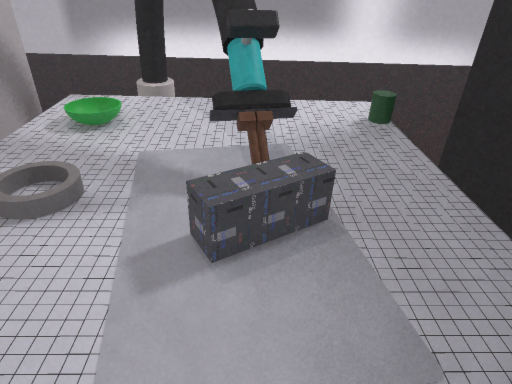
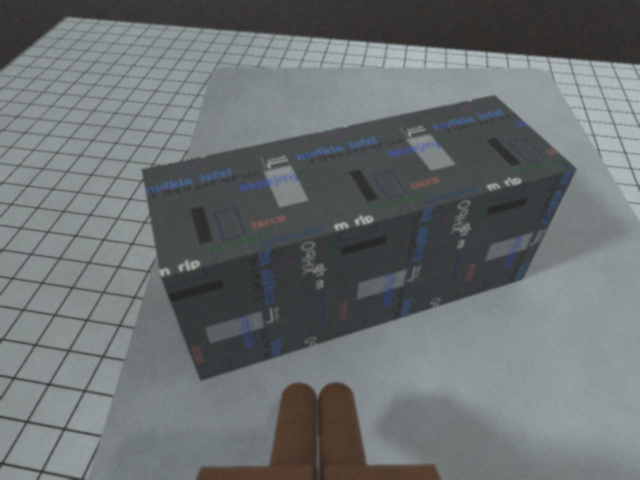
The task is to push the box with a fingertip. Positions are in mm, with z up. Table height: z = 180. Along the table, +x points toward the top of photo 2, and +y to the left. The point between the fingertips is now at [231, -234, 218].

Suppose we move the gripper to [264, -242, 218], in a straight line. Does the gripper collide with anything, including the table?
No
